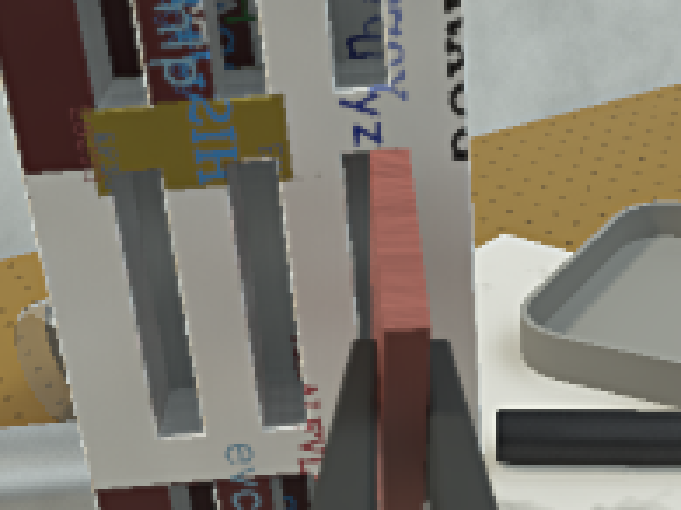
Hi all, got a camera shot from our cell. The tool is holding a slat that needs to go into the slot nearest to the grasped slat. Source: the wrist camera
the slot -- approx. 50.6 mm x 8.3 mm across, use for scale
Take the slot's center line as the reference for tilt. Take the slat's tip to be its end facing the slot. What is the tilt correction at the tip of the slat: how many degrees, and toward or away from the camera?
11° away from the camera
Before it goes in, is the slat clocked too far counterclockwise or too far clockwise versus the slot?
clockwise
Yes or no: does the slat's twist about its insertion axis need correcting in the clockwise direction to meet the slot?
No
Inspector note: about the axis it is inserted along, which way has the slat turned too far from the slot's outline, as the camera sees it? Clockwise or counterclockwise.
clockwise
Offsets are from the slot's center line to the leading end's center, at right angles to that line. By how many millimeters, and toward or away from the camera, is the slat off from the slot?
6 mm toward the camera.
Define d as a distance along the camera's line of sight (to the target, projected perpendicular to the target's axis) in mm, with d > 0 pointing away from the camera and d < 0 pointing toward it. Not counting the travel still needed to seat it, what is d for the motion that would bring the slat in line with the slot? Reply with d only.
6
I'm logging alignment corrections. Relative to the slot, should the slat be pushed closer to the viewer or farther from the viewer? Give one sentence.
It should be pushed farther from the viewer.
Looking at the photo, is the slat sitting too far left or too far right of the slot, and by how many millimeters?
Too far right, 2 mm
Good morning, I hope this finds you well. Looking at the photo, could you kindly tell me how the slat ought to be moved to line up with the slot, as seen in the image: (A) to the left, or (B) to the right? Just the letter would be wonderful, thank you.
A
